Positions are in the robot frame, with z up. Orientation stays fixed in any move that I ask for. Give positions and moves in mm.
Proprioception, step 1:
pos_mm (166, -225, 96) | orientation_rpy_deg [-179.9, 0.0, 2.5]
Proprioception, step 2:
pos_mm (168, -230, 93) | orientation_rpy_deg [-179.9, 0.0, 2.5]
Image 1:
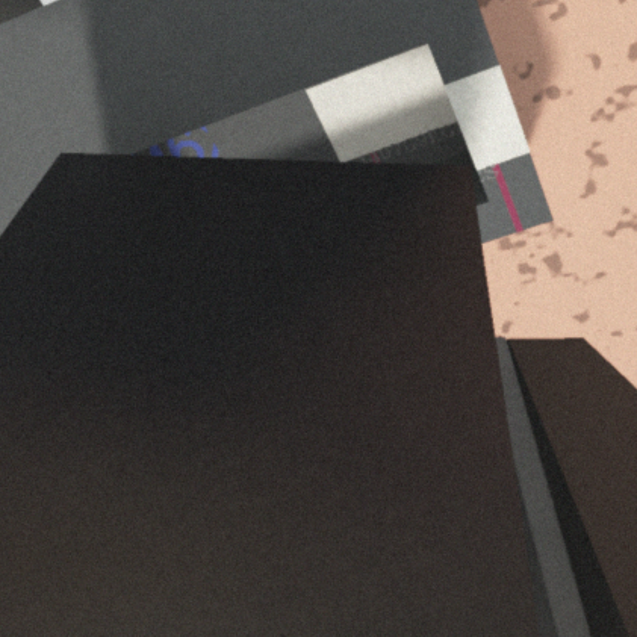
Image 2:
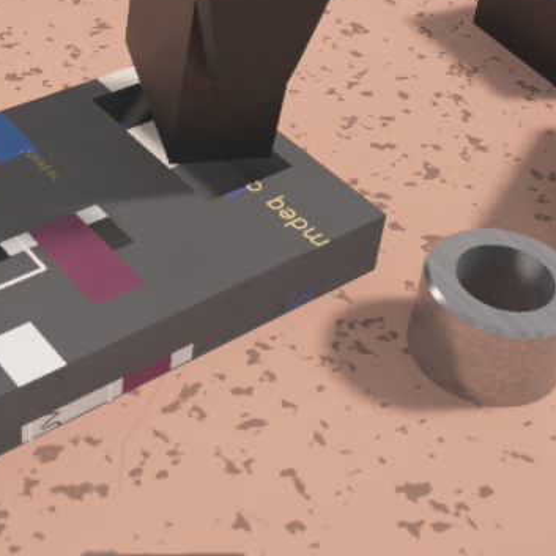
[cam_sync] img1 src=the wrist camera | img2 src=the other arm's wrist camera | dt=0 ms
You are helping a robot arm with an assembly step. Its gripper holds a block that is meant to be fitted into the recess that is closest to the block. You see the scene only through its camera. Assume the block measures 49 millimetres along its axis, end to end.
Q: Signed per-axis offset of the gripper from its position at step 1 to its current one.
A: (2, -5, -3)

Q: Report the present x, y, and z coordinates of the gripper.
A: (168, -230, 93)

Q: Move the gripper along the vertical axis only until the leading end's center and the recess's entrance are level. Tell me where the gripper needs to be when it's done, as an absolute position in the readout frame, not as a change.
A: (168, -230, 82)

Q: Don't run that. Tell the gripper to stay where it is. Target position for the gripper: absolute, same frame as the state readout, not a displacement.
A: (168, -230, 93)

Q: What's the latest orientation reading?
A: [-179.9, 0.0, 2.5]
